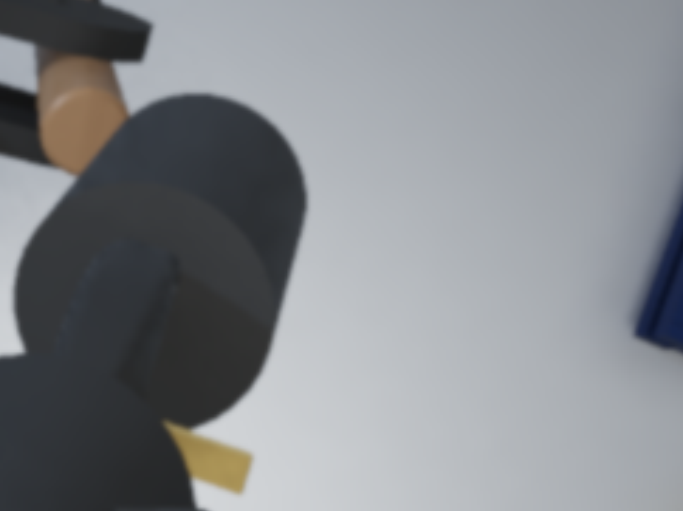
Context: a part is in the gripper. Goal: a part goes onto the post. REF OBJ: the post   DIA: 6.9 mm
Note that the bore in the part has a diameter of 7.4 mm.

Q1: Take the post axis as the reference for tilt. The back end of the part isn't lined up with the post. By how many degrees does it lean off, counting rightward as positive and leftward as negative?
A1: -13°
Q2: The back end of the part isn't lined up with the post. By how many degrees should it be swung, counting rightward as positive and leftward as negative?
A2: +13°
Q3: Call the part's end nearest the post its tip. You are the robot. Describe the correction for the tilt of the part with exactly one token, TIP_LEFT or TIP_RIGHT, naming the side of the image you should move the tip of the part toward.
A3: TIP_LEFT
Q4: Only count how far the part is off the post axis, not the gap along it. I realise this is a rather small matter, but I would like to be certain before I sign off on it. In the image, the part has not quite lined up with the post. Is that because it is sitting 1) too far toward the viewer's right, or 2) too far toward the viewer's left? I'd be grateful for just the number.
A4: 1
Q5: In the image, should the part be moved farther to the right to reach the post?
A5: No
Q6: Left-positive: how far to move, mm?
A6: 6.5 mm
